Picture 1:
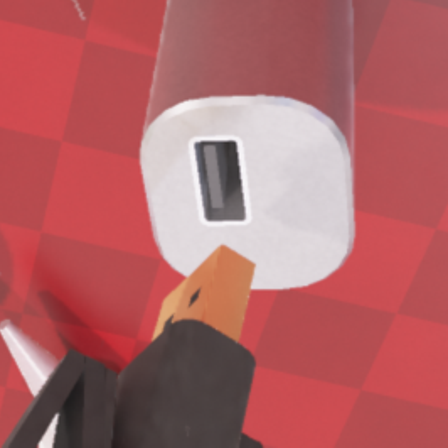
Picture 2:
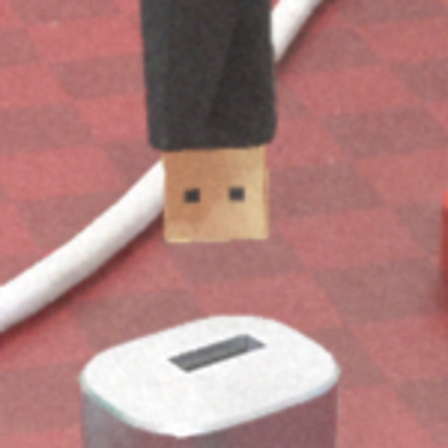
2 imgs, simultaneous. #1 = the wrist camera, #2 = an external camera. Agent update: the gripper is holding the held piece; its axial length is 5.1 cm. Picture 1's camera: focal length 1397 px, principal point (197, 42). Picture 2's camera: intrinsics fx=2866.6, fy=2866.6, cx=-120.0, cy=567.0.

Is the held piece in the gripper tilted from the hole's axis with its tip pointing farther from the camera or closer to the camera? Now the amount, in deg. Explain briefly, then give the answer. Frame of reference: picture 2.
Tip at (217, 234)
10 mm back along its center line: (213, 154)
If it were straight, that would be at (218, 157)
The difference has a component of 3.2 px farther from the camera
At about 3.42 px/mm, that's 3.2 / 3.42 = 0.9 mm
Its back end leans asin(0.9 / 10) = 5° that way, so its tip points closer to the camera
=> closer, 5 deg
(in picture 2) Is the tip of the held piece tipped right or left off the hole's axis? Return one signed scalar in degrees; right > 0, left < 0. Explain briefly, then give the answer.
Tip at (217, 234)
10 mm back along its center line: (213, 154)
If it were straight, that would be at (218, 157)
The difference has a component of 4.9 px left
At about 8.53 px/mm, that's 4.9 / 8.53 = 0.6 mm
Its back end leans asin(0.6 / 10) = 3° that way, so its tip points right
=> 3
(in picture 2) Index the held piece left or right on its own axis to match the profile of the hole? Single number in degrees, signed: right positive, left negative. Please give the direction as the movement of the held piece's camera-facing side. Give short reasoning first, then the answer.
Across its tip, its midline runs from (167, 236) to (268, 232)
Matched to the hole, that would run from (176, 246) to (258, 222)
So it's rolled about 39° left
=> 39
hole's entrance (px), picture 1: (220, 181)
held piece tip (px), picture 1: (209, 281)
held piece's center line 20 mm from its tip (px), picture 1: (169, 432)
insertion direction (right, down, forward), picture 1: [0.09, -0.59, 0.80]
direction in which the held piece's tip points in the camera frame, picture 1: [0.20, -0.58, 0.79]
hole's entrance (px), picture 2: (216, 353)
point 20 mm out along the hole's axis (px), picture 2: (218, 203)
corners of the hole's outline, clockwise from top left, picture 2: (162, 359), (246, 331), (270, 347), (186, 374)
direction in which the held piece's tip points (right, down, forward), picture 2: [0.10, 0.90, 0.43]
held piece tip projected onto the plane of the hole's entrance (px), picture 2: (216, 352)
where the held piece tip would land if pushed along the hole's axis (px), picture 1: (220, 181)
